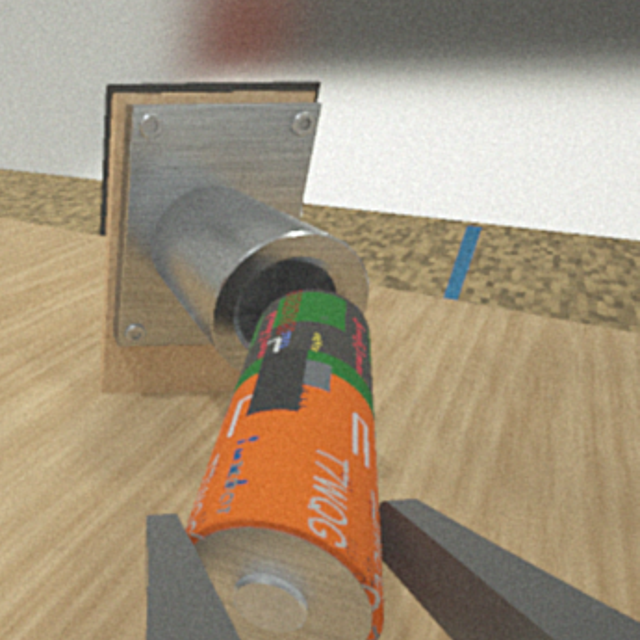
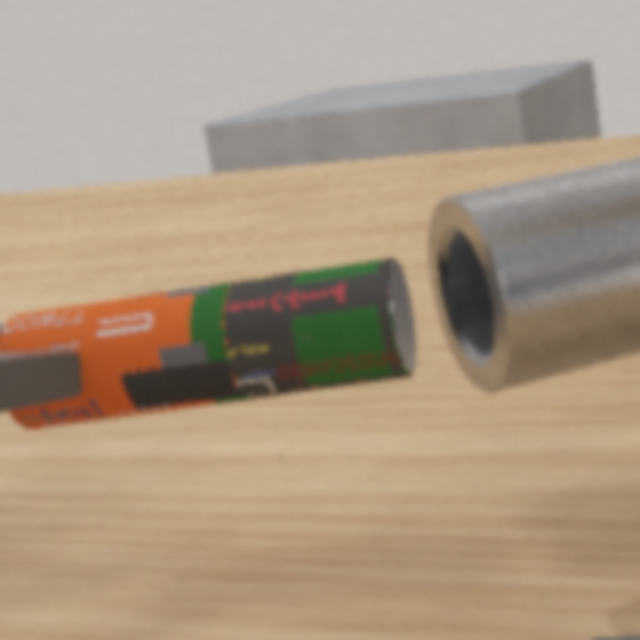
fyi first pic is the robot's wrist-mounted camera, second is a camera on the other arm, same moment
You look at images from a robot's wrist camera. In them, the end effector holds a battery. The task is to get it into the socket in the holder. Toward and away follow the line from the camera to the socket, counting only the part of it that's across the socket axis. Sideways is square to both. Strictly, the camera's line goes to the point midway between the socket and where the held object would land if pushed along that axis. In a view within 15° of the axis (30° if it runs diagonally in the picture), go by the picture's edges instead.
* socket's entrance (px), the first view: x=289, y=310
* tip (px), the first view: x=310, y=337
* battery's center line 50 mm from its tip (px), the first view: x=287, y=485
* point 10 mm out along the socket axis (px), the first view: x=311, y=328
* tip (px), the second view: x=404, y=317
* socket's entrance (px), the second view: x=465, y=296
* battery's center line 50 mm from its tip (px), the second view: x=130, y=356
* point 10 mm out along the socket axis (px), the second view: x=412, y=308
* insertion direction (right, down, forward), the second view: [0.91, -0.21, 0.37]
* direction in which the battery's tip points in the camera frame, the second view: [0.98, -0.14, -0.12]
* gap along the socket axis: 11.5 mm
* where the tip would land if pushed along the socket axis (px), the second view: x=464, y=302
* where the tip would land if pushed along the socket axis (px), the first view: x=286, y=316
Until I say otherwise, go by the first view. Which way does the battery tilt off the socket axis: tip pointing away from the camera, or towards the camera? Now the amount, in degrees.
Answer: away, 22.3°
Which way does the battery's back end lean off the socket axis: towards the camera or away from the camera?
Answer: towards
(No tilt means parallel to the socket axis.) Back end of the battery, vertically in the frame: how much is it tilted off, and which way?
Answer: 19.0°, down
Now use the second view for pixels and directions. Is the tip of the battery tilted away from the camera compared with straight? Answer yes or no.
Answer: no
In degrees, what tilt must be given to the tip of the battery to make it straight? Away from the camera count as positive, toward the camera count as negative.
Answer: +28.6°
